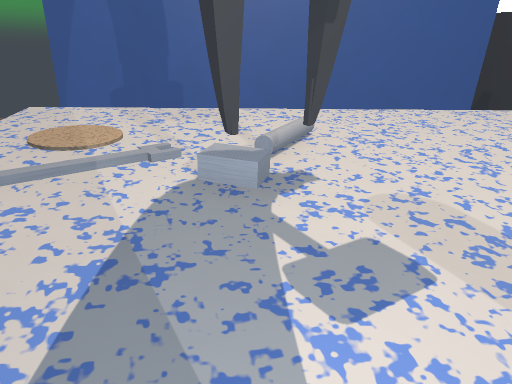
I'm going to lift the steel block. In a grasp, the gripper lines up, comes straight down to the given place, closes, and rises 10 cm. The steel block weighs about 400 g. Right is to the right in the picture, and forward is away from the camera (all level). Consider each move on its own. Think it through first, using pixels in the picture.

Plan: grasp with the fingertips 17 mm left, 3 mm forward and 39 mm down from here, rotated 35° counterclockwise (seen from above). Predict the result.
Open fingertips: (234, 184) and (265, 160)
Their height above the table: 8 mm
Way in: clear.
The fingers overlap it by 16 mm from their tips.
Width at the pads: 38 mm
Once gripped, the pads press on it head-on.
Weight: about 400 g
Center of mass: (234, 164), 17 mm horizontally from the middle of where it's gripped
The pads can hold that.
Answer: It's held firmly, and lifts cleanly.

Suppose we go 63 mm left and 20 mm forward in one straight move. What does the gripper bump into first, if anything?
Path of the gripper's tip: (272, 129) to (201, 121)
Height above the table: 48 mm to 48 mm
Nothing is in the way.
Answer: Nothing

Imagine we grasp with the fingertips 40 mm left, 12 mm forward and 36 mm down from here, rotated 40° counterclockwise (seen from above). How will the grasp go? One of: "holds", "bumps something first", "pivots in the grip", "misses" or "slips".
Open fingertips: (209, 176) and (238, 152)
Their height above the table: 12 mm
Way in: clear.
The fingers overlap it by 12 mm from their tips.
Width at the pads: 38 mm
Once gripped, the pads press on it head-on.
Weight: about 400 g
Center of mass: (234, 164), 9 mm horizontally from the middle of where it's gripped
The pads can hold that.
Answer: holds

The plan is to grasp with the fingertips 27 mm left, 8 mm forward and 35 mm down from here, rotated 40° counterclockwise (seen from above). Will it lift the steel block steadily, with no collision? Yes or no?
Open fingertips: (226, 177) and (252, 153)
Their height above the table: 12 mm
Way in: clear.
The fingers overlap it by 11 mm from their tips.
Width at the pads: 38 mm
Once gripped, the pads press on it head-on.
Weight: about 400 g
Center of mass: (234, 164), 6 mm horizontally from the middle of where it's gripped
The pads can hold that.
Answer: Yes

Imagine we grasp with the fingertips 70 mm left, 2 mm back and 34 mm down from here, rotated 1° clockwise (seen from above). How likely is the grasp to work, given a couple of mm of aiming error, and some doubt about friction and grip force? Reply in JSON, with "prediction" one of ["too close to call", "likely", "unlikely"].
Open fingertips: (149, 170) and (226, 159)
Their height above the table: 14 mm
Way in: a finger hits the steel block at (228, 150).
Answer: {"prediction": "unlikely"}
